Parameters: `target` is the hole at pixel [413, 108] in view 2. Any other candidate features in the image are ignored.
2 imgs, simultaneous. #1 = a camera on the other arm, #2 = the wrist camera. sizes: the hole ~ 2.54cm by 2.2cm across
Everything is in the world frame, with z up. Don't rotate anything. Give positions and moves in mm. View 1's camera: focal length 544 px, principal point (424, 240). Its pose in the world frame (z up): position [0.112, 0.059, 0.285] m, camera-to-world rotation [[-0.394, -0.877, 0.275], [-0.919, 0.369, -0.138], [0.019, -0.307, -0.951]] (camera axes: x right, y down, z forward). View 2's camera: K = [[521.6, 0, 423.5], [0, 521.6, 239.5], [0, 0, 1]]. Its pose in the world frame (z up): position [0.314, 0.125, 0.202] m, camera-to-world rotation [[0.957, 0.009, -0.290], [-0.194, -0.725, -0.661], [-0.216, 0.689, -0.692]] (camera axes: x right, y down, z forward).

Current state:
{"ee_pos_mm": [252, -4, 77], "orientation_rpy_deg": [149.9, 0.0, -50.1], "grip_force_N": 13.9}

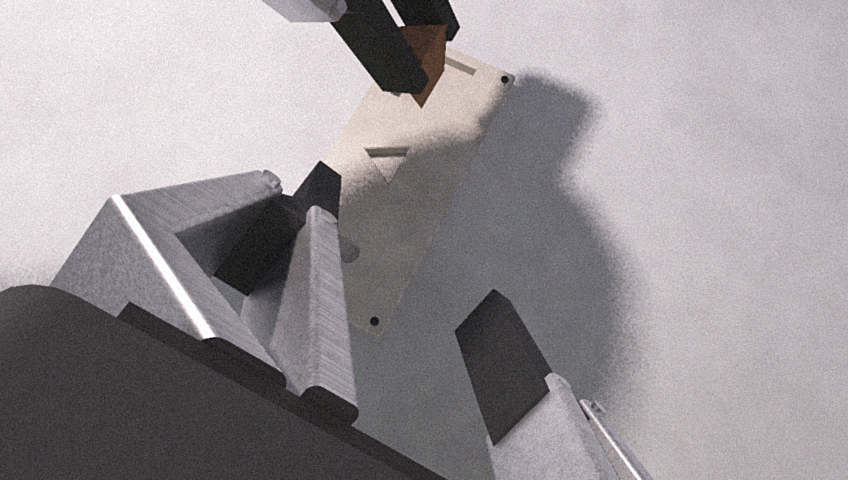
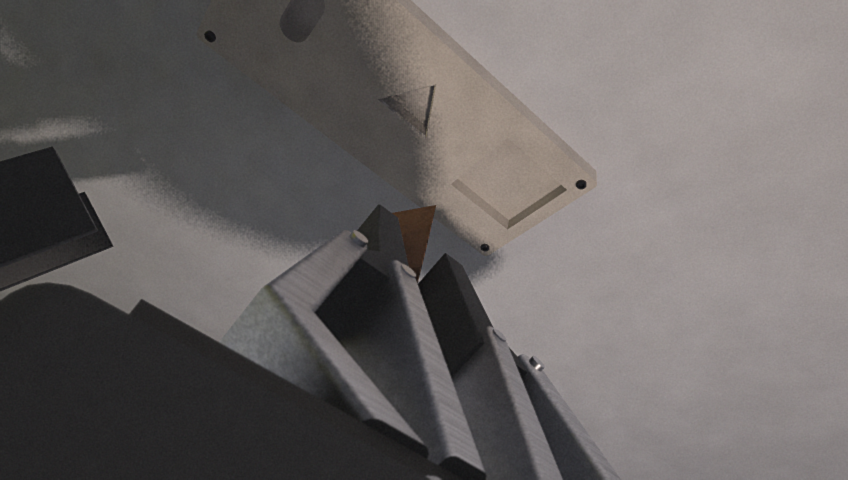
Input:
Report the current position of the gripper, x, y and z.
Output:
[252, -4, 77]
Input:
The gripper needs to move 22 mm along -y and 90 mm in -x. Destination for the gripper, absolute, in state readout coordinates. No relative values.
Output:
[162, -26, 77]
